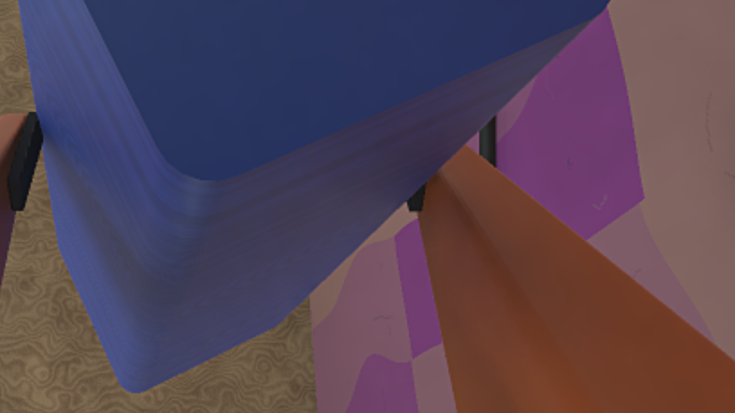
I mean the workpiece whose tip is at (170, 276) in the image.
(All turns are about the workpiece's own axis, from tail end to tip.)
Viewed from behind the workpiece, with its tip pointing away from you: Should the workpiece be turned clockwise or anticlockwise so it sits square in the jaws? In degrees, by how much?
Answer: 26.8° clockwise
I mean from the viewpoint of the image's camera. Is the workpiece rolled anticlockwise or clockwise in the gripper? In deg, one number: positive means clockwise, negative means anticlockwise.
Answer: -26.8
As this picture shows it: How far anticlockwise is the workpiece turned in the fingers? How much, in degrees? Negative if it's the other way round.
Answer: 26.8
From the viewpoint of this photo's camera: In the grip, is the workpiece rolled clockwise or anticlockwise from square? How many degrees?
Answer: 26.8° anticlockwise
